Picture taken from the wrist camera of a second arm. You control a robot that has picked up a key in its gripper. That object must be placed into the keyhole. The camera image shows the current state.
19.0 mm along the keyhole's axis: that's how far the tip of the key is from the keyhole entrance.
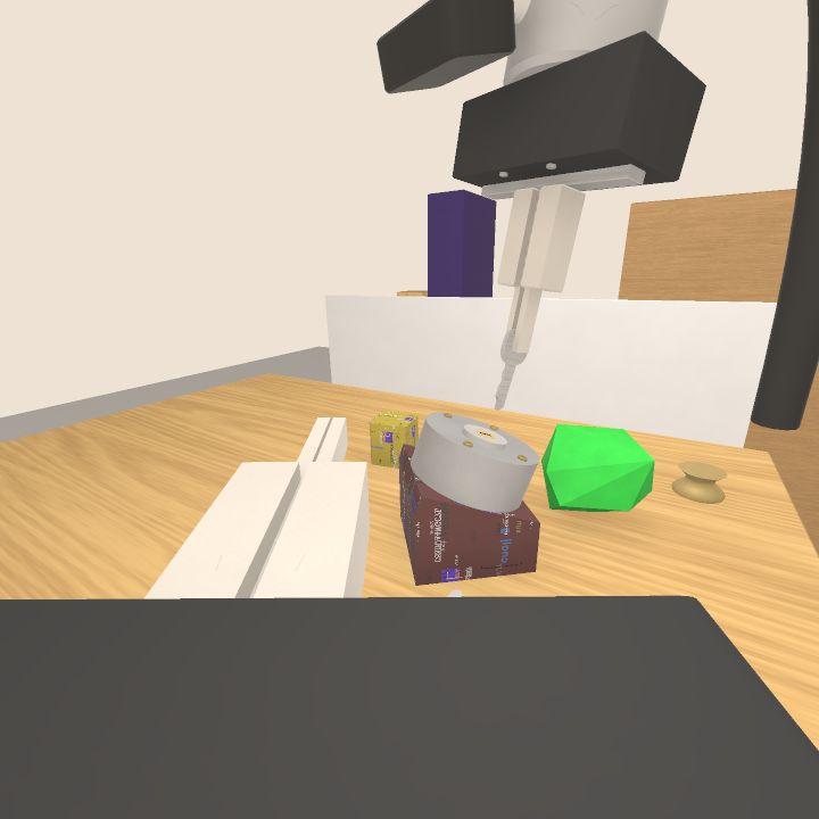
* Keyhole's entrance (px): (485, 434)
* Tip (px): (496, 409)
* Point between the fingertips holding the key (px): (515, 351)
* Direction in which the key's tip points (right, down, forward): [-0.24, 0.95, 0.20]
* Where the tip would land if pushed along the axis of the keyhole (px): (486, 435)
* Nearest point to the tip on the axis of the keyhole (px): (495, 408)
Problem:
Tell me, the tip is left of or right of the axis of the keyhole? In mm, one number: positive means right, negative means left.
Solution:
1
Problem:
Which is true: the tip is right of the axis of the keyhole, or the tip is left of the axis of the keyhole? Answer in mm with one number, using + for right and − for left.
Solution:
1
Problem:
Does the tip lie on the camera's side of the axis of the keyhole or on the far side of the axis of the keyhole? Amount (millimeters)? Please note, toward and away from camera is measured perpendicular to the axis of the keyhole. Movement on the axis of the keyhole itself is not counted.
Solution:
Unclear from this view: somewhere between 10 mm to the camera's side and 4 mm to the far side. A closer look or another angle would help.
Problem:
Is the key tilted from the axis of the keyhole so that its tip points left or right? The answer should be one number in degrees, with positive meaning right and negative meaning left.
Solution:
4.6
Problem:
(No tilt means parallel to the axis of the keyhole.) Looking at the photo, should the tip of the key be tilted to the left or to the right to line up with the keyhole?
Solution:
To the left.
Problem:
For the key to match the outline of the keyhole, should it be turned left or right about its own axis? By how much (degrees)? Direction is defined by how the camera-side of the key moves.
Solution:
Unclear from this view: somewhere between 37.0 degrees left and 3.0 degrees right. I'd look again from closer, or from another side.
